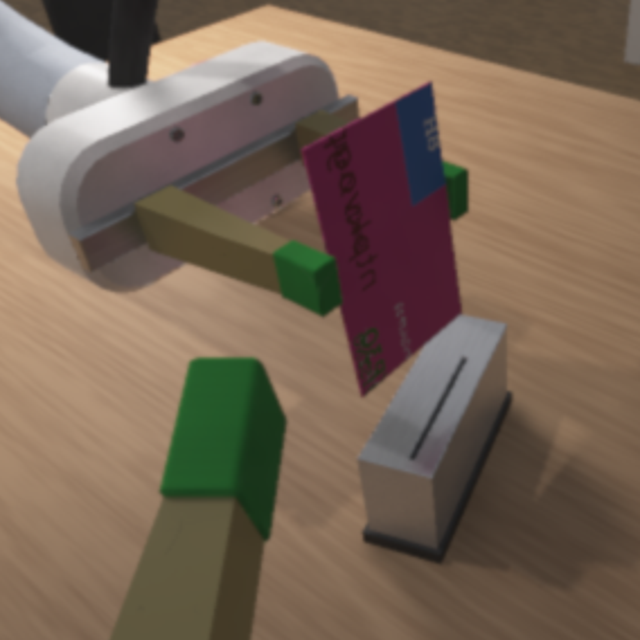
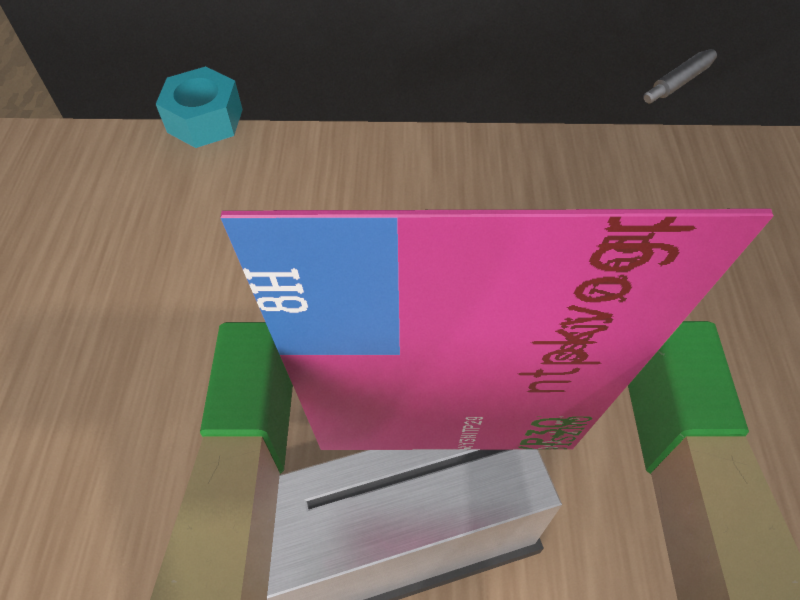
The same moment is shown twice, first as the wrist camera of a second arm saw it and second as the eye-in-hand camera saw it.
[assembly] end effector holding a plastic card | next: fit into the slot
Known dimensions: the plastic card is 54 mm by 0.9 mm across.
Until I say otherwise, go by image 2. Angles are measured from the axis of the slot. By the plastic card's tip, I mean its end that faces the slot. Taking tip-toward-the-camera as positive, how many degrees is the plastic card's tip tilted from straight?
-6 degrees
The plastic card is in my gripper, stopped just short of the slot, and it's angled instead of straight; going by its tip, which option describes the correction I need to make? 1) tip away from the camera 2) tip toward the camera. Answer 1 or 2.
2
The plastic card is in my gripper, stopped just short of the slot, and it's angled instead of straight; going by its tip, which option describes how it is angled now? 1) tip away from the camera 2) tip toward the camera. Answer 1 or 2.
1
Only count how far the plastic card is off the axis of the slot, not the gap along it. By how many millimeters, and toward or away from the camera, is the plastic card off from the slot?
3.2 mm toward the camera.
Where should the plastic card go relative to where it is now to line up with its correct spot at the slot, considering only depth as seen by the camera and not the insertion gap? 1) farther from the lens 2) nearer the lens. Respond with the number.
1
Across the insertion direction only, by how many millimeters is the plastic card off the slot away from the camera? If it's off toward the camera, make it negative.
-3.2 mm
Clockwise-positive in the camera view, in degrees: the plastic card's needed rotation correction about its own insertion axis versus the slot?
-17°
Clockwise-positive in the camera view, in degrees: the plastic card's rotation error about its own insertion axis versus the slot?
17°
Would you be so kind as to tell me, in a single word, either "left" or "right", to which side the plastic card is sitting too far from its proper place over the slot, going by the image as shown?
right
